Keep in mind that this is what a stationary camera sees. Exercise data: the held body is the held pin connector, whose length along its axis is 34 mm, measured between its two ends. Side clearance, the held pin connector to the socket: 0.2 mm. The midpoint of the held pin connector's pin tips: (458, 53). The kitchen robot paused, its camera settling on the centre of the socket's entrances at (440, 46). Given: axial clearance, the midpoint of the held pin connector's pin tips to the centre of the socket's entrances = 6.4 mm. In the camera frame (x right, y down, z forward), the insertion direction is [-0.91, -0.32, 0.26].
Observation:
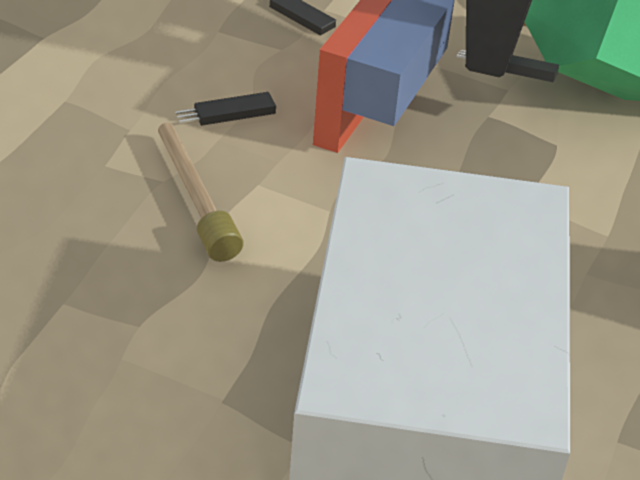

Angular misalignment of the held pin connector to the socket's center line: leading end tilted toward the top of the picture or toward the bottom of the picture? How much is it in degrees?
Down, 5 degrees
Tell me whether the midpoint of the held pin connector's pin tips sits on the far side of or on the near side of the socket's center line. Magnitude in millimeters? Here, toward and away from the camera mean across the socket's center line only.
Far side, 0.5 mm
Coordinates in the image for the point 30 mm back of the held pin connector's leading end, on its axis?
(544, 71)
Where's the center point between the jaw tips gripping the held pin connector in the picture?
(488, 65)
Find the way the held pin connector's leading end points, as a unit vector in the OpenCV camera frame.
[-0.95, -0.23, 0.22]
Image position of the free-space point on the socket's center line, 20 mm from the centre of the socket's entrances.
(496, 63)
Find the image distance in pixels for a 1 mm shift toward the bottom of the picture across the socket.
3.0
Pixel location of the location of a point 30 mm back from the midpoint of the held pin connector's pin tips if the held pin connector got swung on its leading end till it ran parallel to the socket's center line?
(542, 78)
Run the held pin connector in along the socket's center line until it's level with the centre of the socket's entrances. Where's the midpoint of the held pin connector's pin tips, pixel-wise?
(440, 48)
